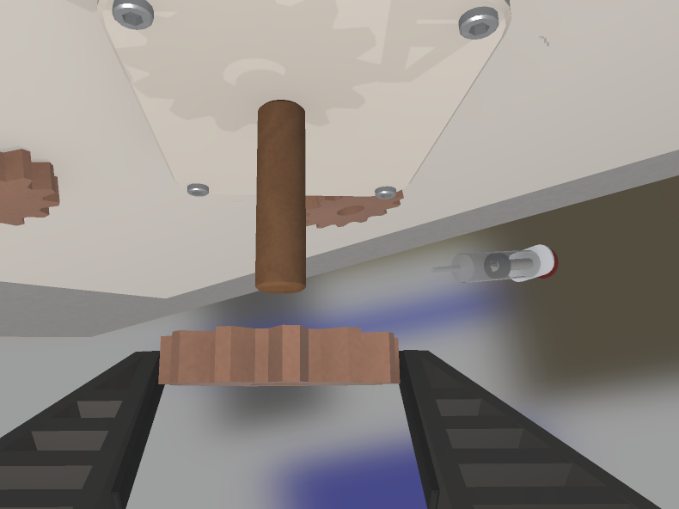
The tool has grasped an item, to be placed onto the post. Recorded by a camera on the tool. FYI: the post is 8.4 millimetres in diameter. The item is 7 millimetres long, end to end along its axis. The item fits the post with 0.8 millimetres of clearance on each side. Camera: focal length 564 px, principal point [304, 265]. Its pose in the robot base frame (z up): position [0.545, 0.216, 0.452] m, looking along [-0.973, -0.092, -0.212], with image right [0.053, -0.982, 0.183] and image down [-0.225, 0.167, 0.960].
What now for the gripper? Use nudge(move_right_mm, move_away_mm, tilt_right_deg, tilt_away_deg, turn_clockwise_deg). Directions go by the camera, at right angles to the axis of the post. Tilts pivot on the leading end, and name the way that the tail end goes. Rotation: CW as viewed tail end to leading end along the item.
nudge(0.0, -0.3, 0, 0, 0)
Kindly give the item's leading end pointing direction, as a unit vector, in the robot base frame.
[0.00, -0.18, -0.98]
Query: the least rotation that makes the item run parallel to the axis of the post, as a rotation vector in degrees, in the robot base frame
[0, 0, 0]
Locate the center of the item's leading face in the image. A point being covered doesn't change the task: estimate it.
[280, 339]
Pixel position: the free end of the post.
[280, 289]
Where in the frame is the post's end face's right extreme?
[302, 289]
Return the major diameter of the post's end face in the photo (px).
44 px
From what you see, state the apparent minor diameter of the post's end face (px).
8 px
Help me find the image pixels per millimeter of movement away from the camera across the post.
1.1
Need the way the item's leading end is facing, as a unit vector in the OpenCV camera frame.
[0.00, -0.97, 0.22]
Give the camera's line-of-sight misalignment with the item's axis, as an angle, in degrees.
84.4°
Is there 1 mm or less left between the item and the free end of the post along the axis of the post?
no
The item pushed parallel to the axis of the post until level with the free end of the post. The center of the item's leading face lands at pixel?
[280, 290]
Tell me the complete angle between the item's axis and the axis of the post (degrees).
0.0°
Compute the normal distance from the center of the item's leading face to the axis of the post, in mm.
0.3 mm
